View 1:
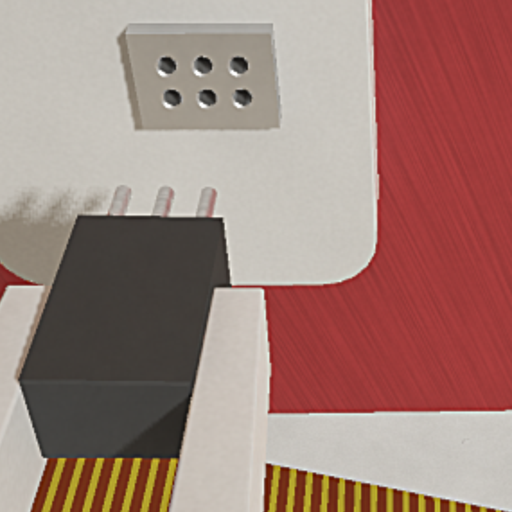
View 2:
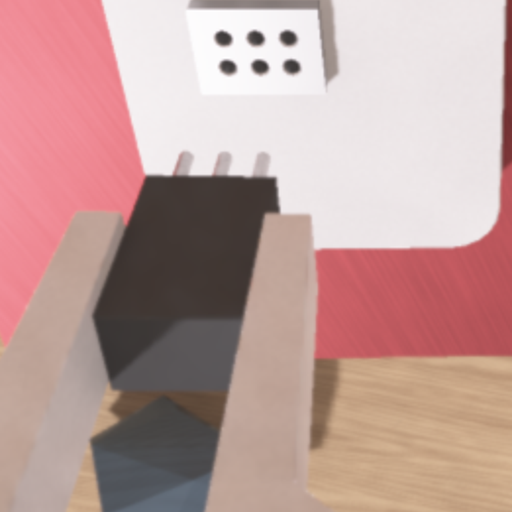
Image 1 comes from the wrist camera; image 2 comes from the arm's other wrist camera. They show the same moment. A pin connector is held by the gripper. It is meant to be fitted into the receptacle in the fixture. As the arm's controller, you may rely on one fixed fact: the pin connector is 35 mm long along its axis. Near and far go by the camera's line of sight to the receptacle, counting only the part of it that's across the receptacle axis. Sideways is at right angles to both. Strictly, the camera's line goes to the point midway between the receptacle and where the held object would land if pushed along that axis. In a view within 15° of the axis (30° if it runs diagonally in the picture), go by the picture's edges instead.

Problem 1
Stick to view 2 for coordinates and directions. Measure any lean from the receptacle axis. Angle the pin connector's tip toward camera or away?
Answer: toward
